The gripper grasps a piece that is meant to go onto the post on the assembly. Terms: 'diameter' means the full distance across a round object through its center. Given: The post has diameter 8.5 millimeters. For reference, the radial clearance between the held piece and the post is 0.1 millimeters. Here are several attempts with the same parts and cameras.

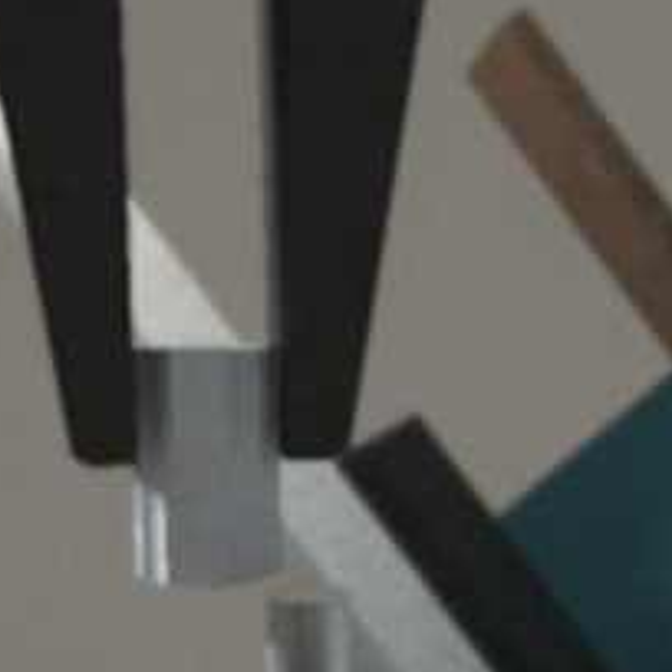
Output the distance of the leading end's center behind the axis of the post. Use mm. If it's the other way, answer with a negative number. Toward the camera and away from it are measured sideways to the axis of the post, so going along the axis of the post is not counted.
4
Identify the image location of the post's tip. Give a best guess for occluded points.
[308, 593]
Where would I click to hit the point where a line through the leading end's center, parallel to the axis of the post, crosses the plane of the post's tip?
[210, 586]

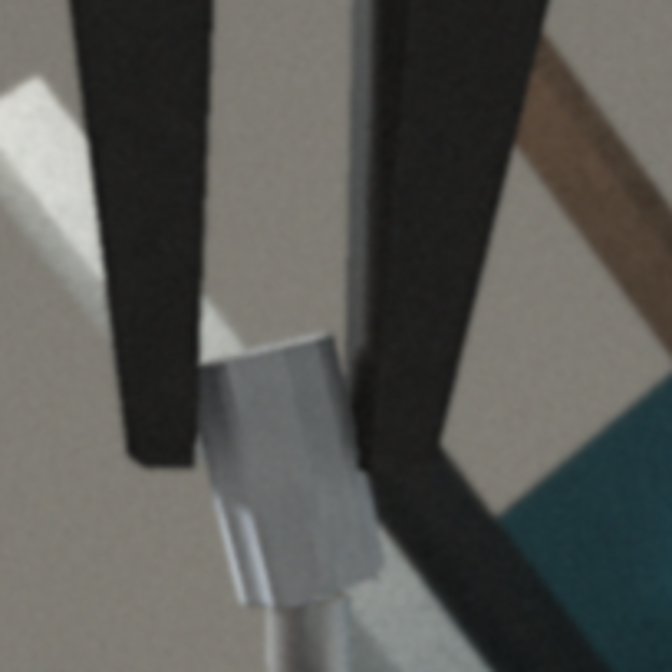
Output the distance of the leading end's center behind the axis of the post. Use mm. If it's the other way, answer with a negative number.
-3
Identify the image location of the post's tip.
[308, 593]
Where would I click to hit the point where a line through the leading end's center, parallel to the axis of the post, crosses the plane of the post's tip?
[313, 599]

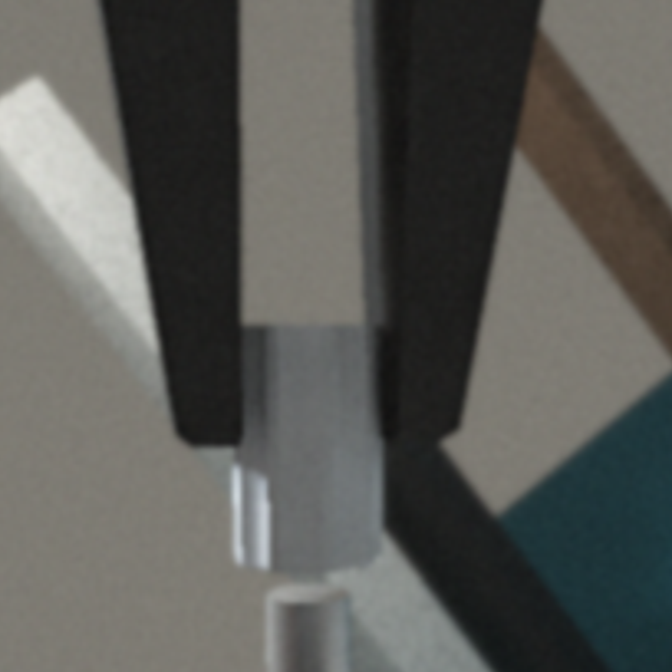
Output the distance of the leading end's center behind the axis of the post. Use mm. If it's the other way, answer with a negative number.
0
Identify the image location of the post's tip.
[308, 593]
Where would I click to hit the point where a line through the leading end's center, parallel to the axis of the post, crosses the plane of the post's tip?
[308, 593]

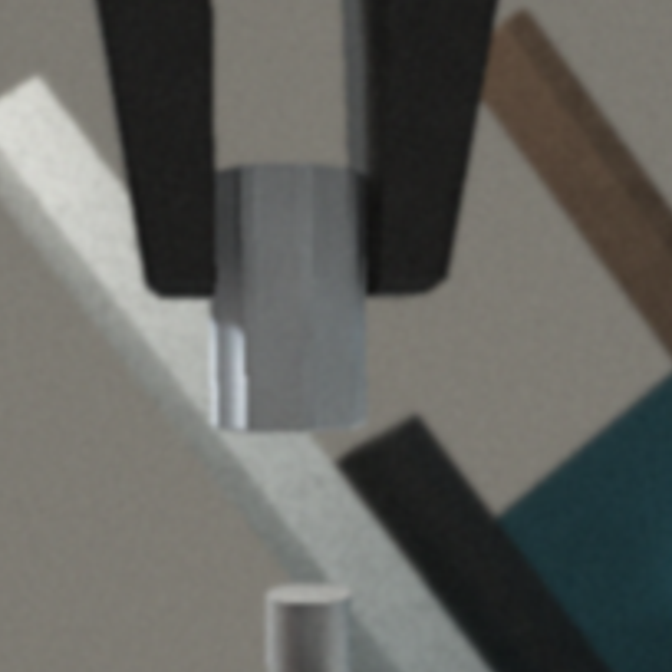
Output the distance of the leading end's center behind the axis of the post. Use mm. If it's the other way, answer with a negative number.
-4
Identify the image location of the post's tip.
[308, 593]
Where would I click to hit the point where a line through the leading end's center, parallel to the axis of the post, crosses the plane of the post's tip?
[291, 602]

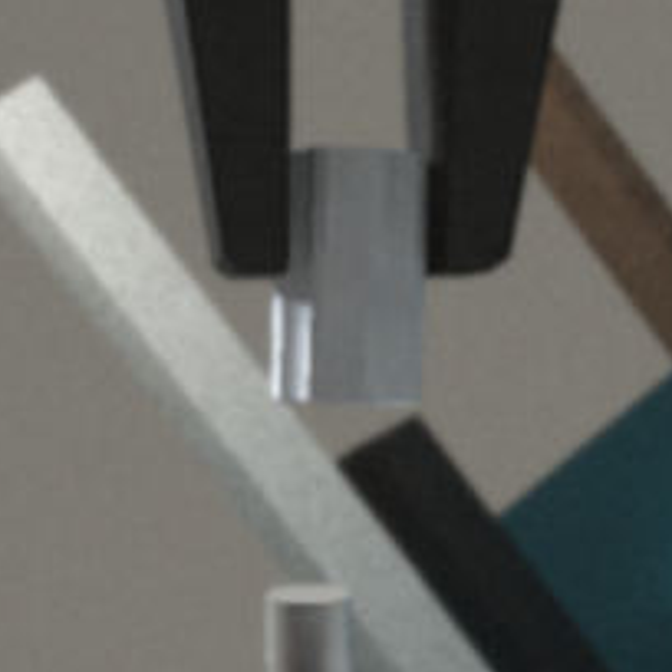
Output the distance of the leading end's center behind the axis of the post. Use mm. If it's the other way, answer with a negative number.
1
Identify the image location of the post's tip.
[308, 593]
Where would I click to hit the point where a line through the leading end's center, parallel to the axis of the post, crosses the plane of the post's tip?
[346, 591]

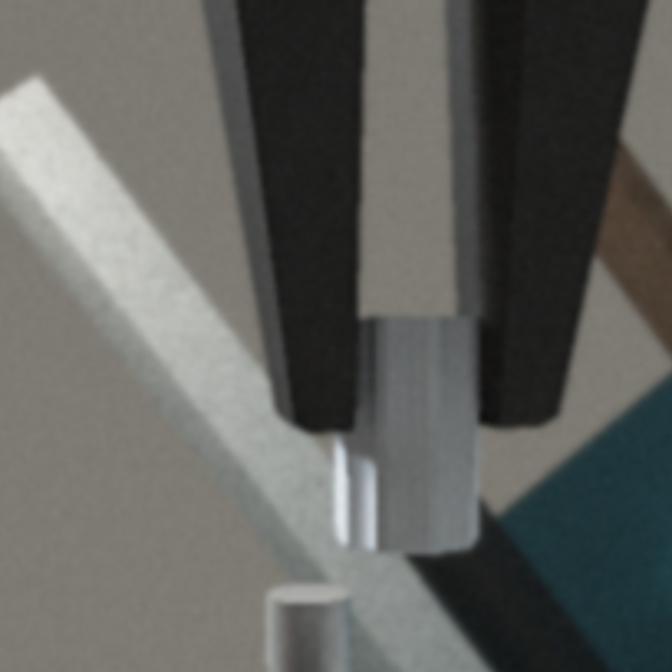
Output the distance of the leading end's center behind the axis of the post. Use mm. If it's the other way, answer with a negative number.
6
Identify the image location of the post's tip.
[308, 593]
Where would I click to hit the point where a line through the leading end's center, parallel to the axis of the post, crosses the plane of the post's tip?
[407, 580]
